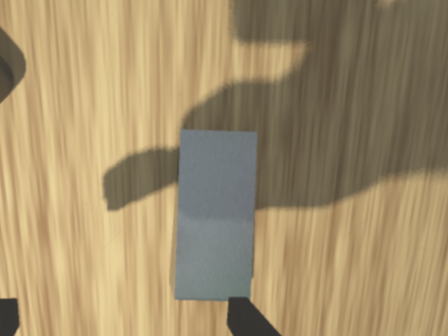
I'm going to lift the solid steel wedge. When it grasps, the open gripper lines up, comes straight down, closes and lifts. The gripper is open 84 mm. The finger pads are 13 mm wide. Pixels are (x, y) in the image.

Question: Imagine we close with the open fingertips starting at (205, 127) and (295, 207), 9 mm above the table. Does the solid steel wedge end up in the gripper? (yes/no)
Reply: no
